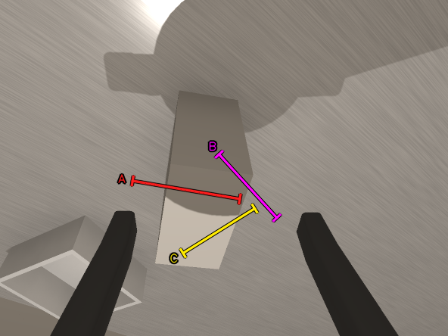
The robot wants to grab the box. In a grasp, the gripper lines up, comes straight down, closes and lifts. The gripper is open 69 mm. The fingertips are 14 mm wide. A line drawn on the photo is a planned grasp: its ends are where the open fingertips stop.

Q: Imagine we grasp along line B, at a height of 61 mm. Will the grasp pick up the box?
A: No
